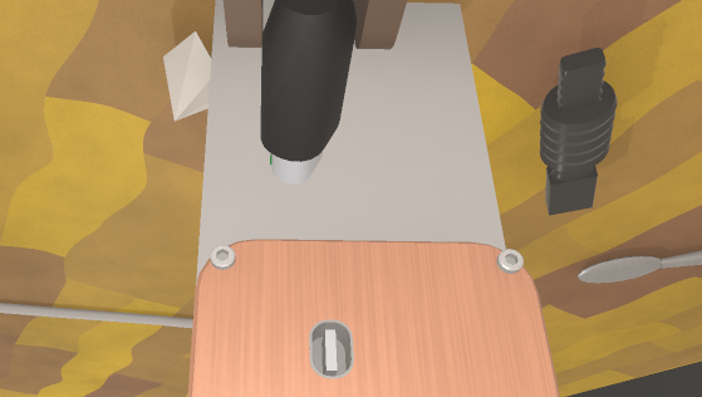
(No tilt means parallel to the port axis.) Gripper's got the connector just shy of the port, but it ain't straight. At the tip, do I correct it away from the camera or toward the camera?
Away

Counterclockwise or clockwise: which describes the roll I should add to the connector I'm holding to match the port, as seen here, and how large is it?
Counterclockwise, 27°.

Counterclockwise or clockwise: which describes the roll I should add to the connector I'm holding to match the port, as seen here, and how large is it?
Counterclockwise, 27°.

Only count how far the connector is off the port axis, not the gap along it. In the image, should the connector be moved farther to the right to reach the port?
Yes

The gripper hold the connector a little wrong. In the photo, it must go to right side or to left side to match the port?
Right side

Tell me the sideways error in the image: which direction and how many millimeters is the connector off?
Left, 12.0 mm

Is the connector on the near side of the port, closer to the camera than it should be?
No

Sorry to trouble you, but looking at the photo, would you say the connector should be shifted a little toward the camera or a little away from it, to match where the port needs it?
toward

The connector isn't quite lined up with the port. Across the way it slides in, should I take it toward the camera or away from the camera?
toward
